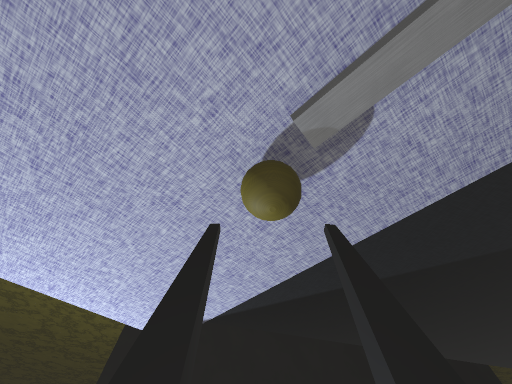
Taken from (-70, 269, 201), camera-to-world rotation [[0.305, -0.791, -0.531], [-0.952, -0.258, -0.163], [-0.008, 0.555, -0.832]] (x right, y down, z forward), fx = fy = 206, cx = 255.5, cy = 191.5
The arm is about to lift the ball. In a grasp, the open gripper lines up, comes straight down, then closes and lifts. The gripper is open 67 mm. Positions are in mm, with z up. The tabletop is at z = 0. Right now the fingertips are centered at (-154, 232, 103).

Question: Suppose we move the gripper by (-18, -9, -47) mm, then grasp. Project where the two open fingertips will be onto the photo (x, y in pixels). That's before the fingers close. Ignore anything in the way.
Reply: (233, 206) and (309, 206)

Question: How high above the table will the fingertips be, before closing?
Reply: 56 mm

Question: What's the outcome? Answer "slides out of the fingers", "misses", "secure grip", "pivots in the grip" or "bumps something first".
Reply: slides out of the fingers
